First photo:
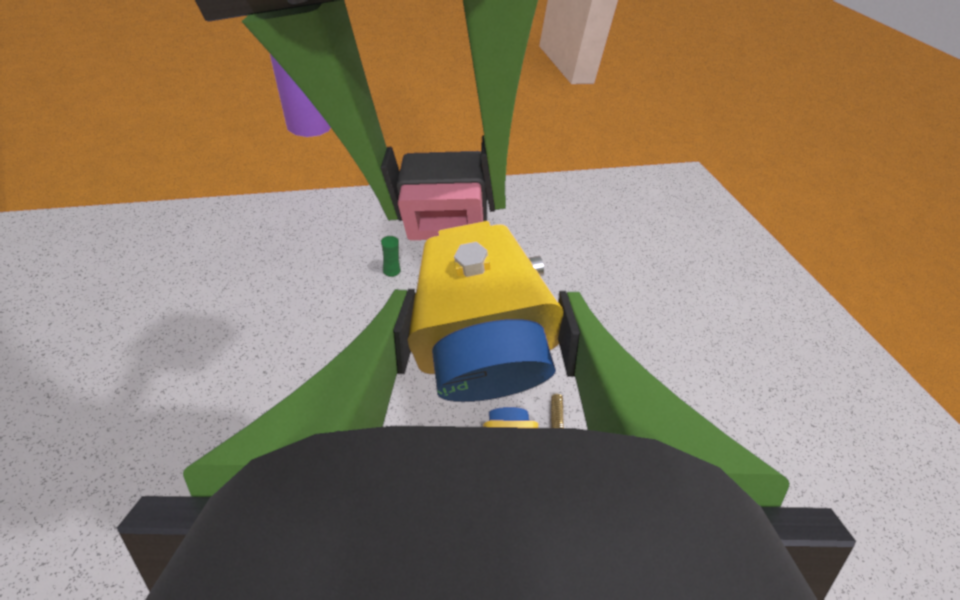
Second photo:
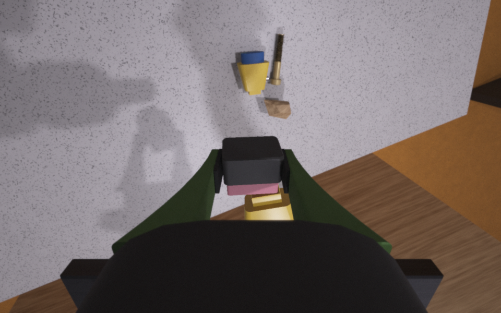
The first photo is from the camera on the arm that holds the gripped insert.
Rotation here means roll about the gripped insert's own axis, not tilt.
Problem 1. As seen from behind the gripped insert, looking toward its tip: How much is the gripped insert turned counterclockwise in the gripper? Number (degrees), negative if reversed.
+6.0
